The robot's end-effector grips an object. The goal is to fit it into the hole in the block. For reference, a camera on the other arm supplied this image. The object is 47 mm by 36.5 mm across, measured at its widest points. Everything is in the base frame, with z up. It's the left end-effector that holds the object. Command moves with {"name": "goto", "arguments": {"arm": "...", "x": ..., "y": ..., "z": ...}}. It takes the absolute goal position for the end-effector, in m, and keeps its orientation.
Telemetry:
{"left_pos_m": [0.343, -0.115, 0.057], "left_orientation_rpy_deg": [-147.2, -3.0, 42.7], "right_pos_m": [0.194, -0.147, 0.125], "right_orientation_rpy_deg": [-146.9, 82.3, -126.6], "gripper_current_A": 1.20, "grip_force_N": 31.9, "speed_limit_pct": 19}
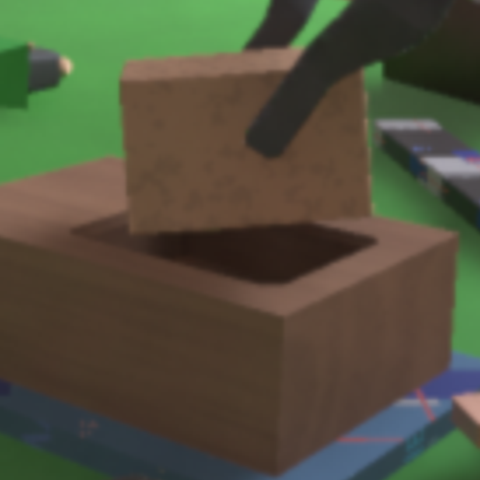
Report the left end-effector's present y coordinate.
-0.115
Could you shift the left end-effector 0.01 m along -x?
{"name": "goto", "arguments": {"arm": "left", "x": 0.333, "y": -0.115, "z": 0.057}}
